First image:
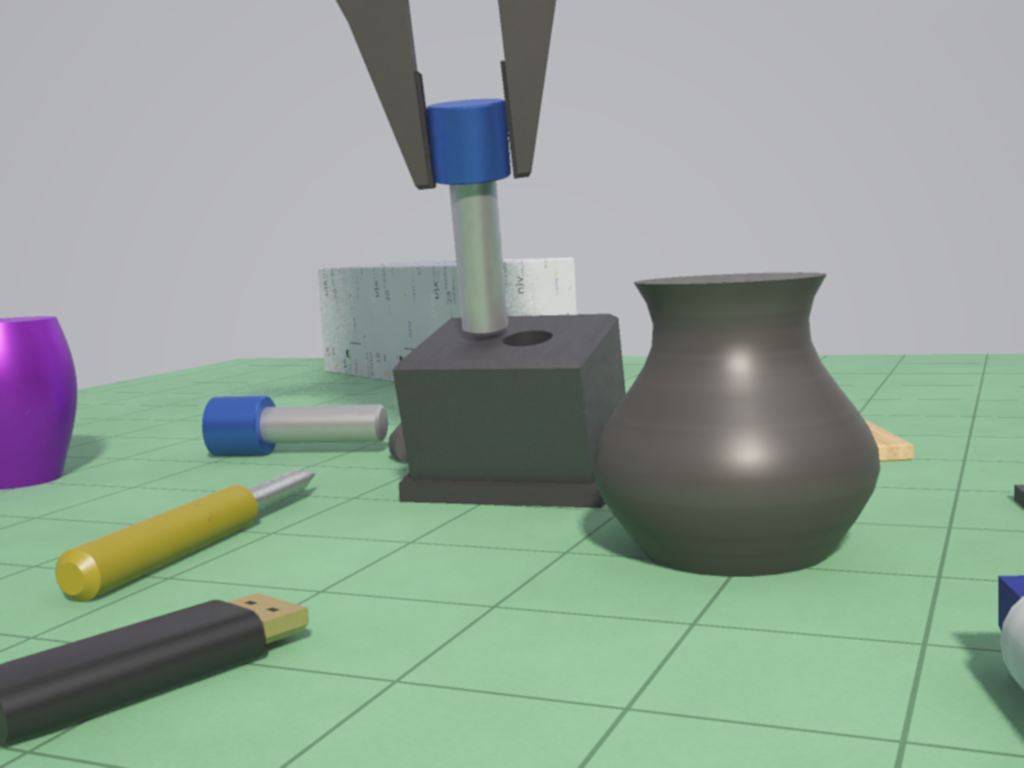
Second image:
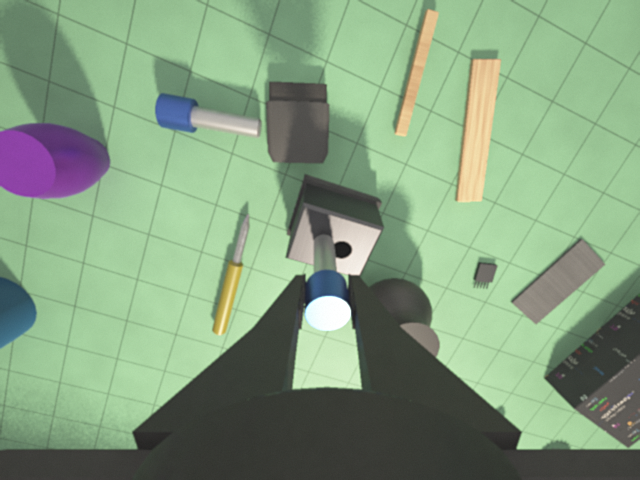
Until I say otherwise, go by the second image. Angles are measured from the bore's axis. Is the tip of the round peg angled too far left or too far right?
Too far left
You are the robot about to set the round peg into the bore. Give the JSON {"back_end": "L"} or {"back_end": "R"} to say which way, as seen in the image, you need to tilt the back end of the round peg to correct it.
{"back_end": "L"}
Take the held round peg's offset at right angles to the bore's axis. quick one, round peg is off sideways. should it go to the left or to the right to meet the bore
to the right
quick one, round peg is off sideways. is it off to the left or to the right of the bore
to the left
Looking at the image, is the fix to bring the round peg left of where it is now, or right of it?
The fix is to bring it right.
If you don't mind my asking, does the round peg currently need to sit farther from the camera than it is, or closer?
farther
